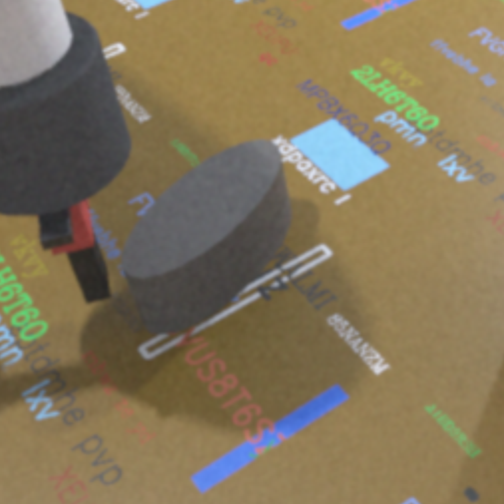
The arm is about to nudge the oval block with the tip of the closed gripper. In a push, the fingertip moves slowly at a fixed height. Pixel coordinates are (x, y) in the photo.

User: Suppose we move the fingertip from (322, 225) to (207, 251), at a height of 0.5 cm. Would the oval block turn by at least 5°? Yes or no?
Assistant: Yes
